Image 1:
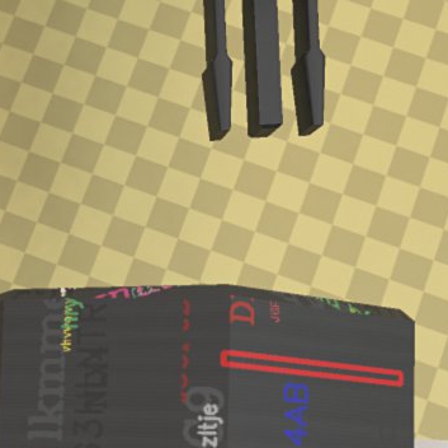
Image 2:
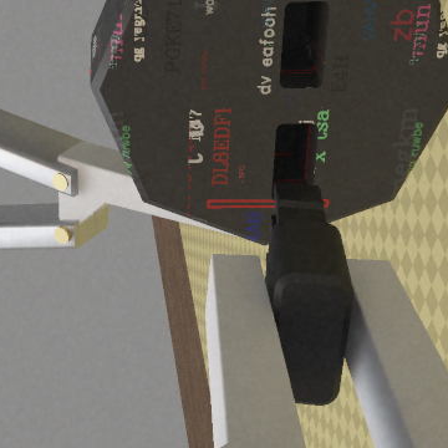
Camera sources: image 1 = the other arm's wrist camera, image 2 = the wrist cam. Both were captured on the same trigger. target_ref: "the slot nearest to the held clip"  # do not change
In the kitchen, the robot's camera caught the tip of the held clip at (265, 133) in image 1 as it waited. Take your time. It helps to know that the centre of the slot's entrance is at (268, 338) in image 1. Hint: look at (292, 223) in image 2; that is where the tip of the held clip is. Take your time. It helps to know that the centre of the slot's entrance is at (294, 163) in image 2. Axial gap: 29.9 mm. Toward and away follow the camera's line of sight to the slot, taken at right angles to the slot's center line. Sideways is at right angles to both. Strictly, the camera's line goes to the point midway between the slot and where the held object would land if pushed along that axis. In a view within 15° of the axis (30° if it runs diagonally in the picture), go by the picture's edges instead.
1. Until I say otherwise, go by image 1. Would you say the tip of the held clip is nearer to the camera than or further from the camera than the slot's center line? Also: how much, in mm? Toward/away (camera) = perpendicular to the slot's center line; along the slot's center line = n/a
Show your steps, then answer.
Image 1: tip at (265, 133), slot at (268, 338)
Image 2: tip at (292, 223), slot at (294, 163)
Let g be the gap along the axis, d the offset away from image 1's camera, and s the offset to the right in image 1
s ≈ -1.0 mm
In image 1 it looks 30.4 mm out along the axis: 0.99 g - 0.15 d = 30.4
In image 2 it looks -3.8 mm across the axis (right is positive): 0.79 d - 0.61 s = -3.8
Solving: g = 29.9 mm, d = -5.6 mm
Answer: nearer, 5.6 mm
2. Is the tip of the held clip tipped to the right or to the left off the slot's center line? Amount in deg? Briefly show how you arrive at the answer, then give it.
Tip at (265, 133)
10 mm back along its center line: (262, 66)
If it were straight, that would be at (266, 68)
The difference has a component of 4.4 px to the left
At about 7.01 px/mm, that's 4.4 / 7.01 = 0.6 mm
Its tail end leans asin(0.6 / 10) = 3° that way, so its tip points to the right
Answer: right, 3 degrees
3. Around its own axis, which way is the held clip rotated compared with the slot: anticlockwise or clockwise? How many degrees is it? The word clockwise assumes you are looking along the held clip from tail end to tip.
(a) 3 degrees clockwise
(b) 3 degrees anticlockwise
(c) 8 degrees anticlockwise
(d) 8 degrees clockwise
a
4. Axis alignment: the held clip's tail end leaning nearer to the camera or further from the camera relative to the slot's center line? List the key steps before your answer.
Tip at (265, 133)
10 mm back along its center line: (262, 66)
If it were straight, that would be at (266, 68)
The difference has a component of 3.2 px nearer to the camera
At about 2.52 px/mm, that's 3.2 / 2.52 = 1.3 mm
Its tail end leans asin(1.3 / 10) = 7° that way, so its tip points further from the camera
Answer: nearer
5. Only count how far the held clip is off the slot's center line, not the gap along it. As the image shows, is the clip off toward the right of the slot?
No
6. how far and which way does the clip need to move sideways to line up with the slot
1.0 mm right
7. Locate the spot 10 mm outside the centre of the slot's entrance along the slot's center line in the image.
(269, 272)
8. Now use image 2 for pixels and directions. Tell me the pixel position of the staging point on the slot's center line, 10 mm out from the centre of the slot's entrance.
(302, 185)
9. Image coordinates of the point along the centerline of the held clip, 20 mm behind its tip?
(298, 272)
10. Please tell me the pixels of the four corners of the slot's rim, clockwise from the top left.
(276, 123), (319, 123), (312, 201), (271, 201)
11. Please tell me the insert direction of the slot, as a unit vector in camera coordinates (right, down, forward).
[0.04, -0.46, 0.88]
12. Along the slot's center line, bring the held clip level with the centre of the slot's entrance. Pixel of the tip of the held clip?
(269, 152)
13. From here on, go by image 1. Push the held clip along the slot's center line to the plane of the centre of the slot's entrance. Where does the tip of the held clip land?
(261, 332)
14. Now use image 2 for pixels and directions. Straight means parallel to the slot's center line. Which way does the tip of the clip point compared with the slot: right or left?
Right
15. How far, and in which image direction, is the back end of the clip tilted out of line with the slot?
4° to the left
